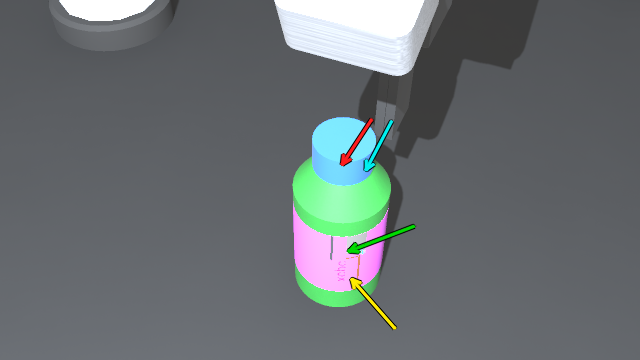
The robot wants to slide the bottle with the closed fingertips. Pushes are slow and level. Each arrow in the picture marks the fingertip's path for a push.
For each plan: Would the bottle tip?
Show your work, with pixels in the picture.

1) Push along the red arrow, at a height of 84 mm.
Center of mass: (339, 220)
Path: (371, 119) to (342, 164)
The push is 84 mm up, and the edge of the base is 23 mm past the center of mass.
Tipping takes table friction over about 0.3, and most tables have more.
Answer: Yes.
